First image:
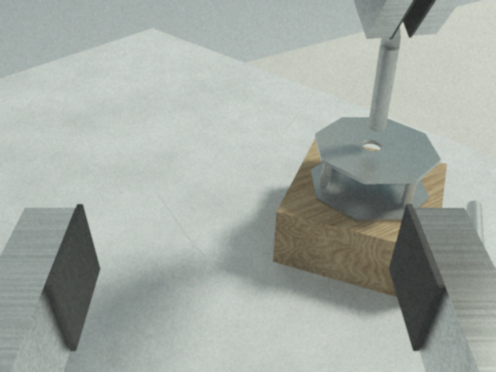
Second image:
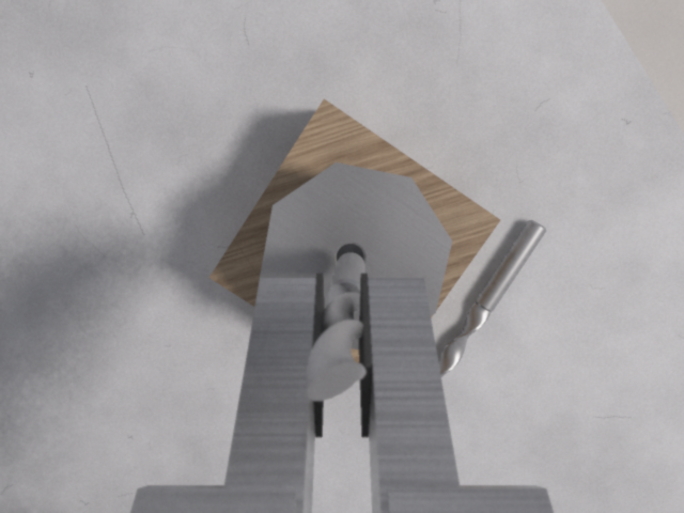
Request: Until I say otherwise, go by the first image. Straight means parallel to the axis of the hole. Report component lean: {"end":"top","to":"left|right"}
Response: {"end":"top","to":"left"}
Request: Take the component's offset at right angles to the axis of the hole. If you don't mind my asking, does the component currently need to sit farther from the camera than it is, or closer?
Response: farther
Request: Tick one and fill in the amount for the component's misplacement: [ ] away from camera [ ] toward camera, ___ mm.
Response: Toward camera, 0.8 mm
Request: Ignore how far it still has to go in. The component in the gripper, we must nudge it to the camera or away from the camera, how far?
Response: Away from the camera, 0.8 mm.
